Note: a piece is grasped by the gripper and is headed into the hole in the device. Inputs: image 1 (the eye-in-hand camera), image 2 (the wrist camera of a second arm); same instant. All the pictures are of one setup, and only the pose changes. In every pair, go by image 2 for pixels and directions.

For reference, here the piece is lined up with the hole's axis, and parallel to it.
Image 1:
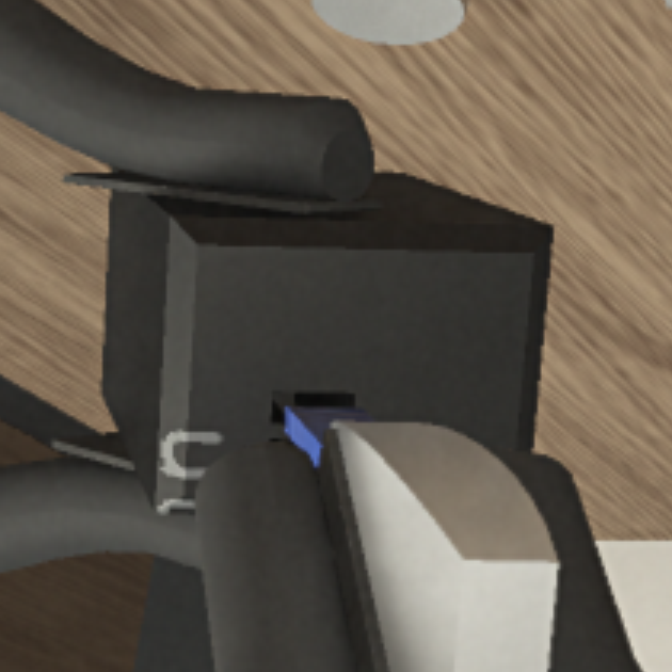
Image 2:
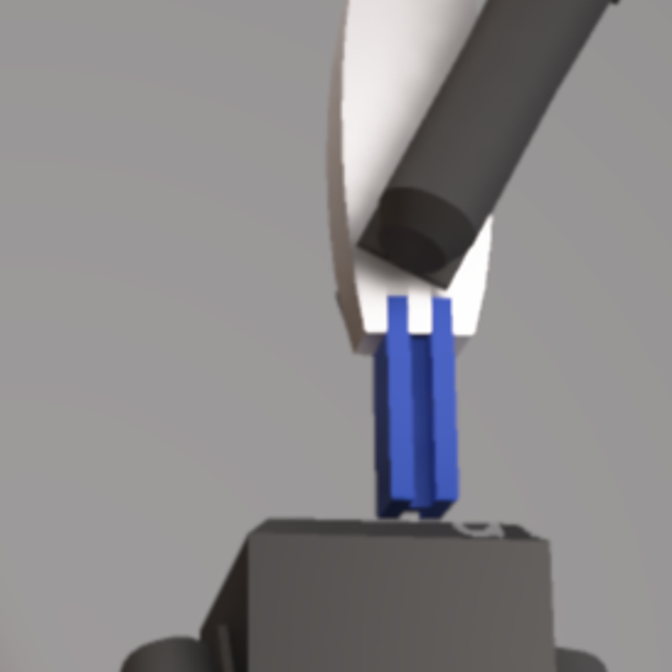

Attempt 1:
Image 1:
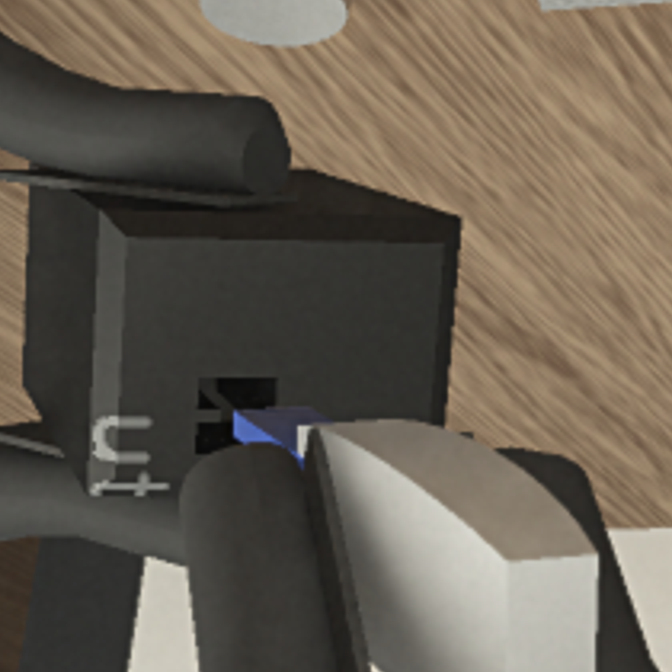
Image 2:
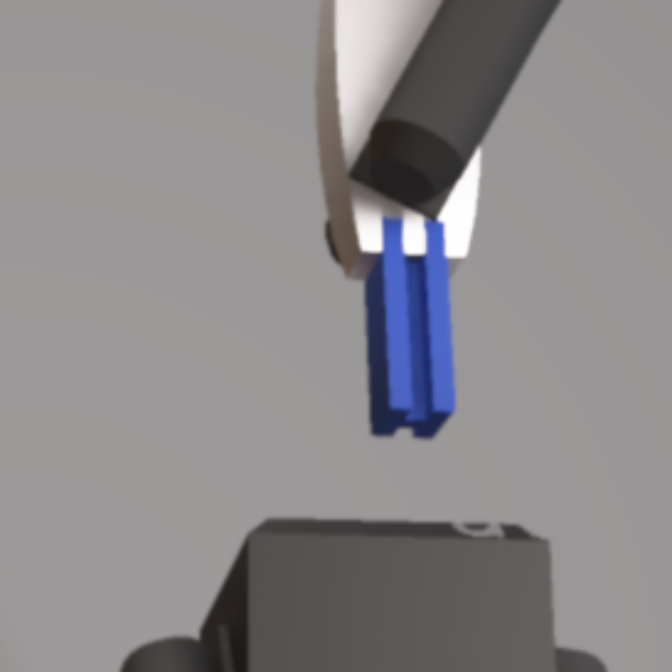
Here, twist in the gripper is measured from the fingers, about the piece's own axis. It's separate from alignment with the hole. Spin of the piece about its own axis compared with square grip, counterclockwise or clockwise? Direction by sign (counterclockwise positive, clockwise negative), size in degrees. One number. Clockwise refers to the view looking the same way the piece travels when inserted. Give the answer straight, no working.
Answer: +4

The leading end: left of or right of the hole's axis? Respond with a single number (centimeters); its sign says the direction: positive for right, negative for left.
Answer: -0.02

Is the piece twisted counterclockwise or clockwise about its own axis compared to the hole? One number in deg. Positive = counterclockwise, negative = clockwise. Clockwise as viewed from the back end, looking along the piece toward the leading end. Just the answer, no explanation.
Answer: +4

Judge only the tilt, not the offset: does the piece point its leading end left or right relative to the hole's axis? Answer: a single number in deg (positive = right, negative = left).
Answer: +1

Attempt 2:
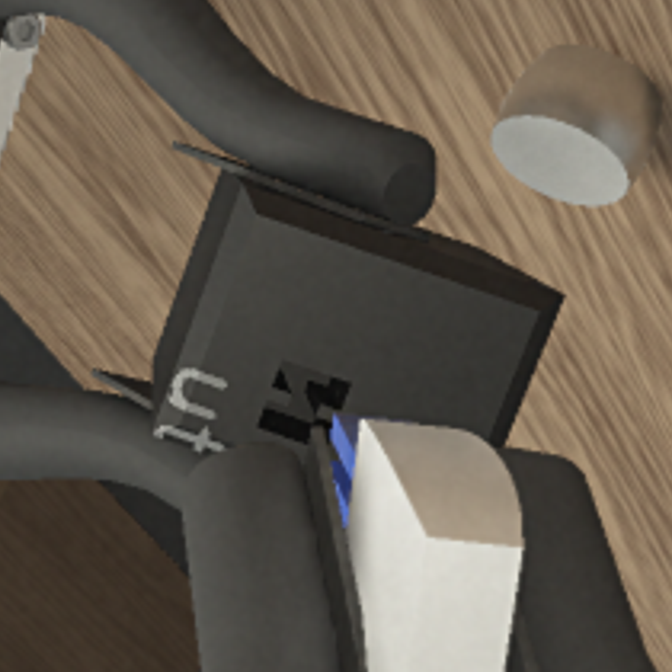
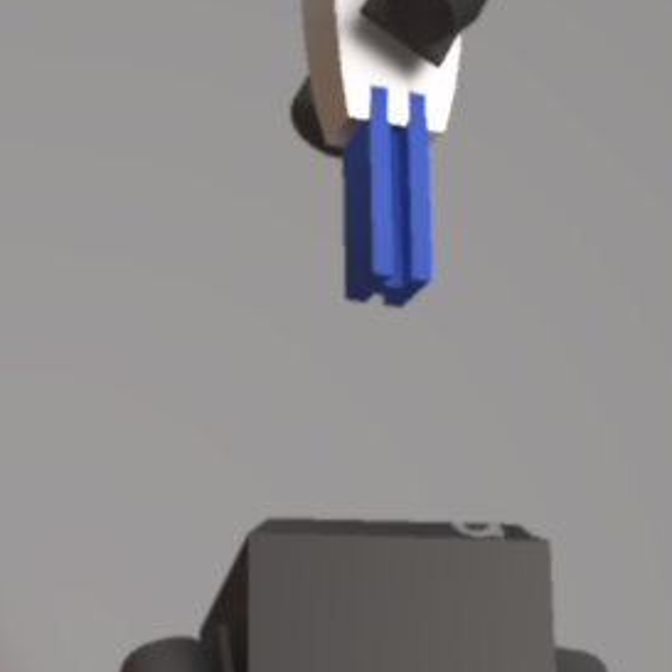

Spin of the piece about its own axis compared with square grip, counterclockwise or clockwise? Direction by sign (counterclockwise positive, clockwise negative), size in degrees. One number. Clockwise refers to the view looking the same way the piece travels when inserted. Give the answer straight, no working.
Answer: -4

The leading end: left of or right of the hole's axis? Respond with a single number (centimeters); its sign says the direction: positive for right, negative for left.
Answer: -0.19

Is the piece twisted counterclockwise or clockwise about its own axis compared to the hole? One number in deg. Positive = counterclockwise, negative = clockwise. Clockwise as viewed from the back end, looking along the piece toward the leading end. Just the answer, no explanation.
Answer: +13

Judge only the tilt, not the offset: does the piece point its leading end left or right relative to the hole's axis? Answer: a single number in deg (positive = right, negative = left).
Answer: 0
